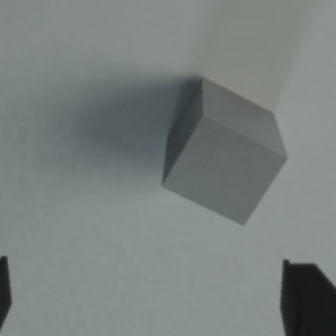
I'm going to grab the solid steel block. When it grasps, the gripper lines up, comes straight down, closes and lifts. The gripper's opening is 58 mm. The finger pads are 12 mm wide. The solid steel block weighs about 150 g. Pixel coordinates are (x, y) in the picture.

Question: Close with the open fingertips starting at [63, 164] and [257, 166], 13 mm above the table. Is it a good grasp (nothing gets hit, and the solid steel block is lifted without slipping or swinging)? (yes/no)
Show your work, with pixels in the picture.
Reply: Way in: a finger hits the solid steel block at [266, 179].
Answer: no
